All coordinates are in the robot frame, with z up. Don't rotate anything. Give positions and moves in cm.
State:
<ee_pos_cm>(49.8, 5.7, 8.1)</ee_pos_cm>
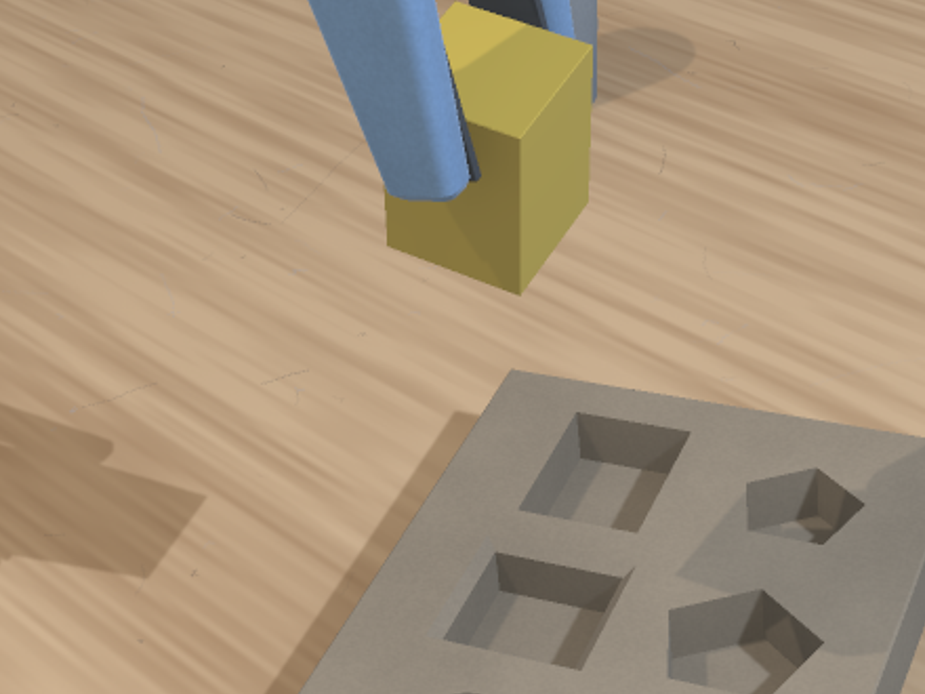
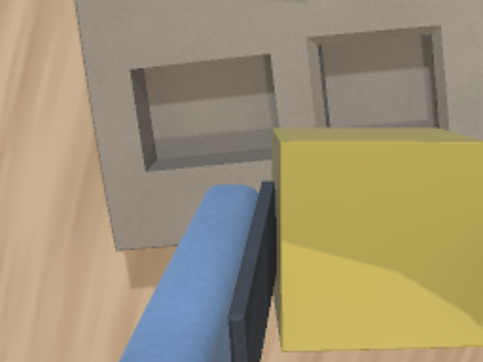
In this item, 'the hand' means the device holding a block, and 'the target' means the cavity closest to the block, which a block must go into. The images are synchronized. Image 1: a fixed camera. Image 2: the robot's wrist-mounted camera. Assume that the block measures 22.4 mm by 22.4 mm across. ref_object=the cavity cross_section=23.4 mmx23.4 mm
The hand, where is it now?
(49.8, 5.7, 8.1)
